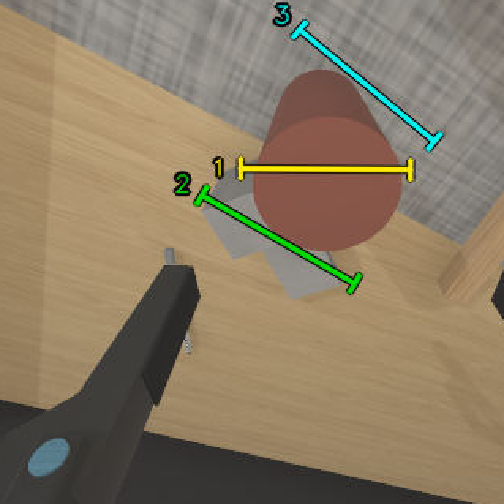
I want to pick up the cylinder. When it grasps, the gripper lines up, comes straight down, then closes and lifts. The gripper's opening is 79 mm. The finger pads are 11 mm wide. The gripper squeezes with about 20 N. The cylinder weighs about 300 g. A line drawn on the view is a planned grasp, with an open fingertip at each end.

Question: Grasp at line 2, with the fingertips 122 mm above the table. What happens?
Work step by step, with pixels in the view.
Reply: Open fingertips: (201, 195) and (354, 283)
Way in: clear.
Between the pads: nothing. They close 4 mm short of it.
Answer: The fingers miss it, and close on air.
